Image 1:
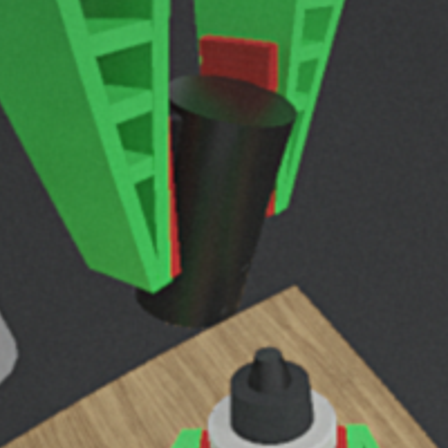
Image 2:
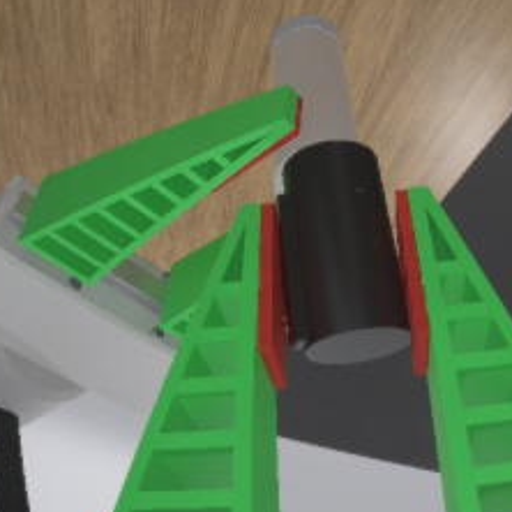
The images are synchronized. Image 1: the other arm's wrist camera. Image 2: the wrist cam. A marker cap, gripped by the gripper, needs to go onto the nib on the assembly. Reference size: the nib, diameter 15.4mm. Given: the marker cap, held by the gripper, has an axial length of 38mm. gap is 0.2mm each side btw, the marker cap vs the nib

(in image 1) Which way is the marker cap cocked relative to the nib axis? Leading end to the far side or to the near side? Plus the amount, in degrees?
12.0° to the far side
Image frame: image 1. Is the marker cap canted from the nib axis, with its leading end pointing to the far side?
yes
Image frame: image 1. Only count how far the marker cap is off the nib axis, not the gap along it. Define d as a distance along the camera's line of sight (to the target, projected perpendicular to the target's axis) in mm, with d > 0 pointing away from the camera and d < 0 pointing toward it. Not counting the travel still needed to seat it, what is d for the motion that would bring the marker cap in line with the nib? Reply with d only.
-15.1
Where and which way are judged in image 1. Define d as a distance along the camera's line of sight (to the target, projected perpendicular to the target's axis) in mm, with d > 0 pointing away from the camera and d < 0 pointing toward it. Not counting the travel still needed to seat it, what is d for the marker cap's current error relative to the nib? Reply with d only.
15.1
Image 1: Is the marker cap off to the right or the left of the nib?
It's off to the left.
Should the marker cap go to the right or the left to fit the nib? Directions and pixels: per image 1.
It should go to the right.
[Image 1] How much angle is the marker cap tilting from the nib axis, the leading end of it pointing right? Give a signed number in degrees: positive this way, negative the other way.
-15.6
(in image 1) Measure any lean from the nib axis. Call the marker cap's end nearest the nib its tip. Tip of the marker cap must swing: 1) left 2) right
2
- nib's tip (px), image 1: (268, 353)
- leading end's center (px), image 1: (186, 292)
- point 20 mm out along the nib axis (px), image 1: (261, 243)
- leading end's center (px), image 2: (329, 167)
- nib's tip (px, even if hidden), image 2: (324, 222)
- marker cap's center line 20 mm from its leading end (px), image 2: (344, 256)
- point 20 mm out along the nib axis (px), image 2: (331, 287)
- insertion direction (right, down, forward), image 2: [-0.13, -0.71, 0.69]
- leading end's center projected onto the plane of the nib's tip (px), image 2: (327, 151)
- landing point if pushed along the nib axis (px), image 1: (190, 317)
